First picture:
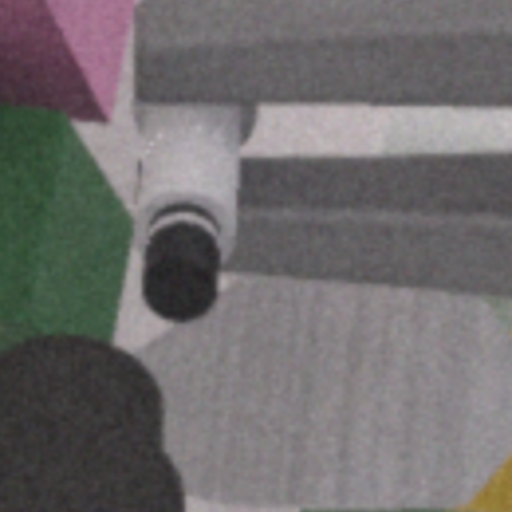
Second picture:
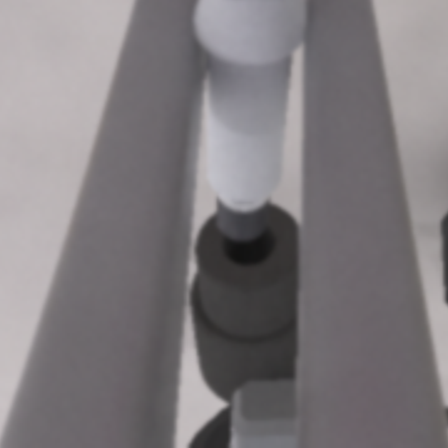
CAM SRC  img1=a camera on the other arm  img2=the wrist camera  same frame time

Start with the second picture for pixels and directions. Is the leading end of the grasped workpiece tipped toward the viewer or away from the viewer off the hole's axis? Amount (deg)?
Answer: Away, 2.7°
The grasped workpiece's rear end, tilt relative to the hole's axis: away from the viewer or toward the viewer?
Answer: Toward
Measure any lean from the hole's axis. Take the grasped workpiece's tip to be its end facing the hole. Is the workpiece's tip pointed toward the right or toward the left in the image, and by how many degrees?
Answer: Toward the left, 4.9°
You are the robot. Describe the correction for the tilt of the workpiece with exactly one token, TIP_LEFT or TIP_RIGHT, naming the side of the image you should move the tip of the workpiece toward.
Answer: TIP_RIGHT
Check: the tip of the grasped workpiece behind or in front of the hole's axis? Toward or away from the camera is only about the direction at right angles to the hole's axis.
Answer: In front
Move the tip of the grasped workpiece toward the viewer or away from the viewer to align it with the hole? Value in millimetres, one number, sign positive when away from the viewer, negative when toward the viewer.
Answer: 8
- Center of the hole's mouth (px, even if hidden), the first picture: (68, 407)
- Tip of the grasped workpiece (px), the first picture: (179, 290)
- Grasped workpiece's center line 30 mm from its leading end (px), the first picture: (194, 116)
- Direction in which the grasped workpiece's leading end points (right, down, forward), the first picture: [-0.04, 0.55, -0.84]
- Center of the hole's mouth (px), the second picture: (248, 242)
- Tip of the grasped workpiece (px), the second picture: (242, 219)
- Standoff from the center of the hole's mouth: 15 mm
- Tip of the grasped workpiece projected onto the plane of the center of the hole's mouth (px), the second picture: (250, 297)
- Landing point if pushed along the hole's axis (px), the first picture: (178, 413)
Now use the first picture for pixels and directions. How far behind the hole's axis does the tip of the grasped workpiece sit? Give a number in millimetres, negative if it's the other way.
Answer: 0
